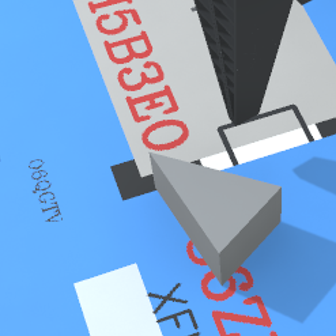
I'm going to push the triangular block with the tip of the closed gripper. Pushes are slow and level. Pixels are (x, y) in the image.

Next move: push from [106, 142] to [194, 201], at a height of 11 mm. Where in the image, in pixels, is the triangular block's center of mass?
[217, 213]

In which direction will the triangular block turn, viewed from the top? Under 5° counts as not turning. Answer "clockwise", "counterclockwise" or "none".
none
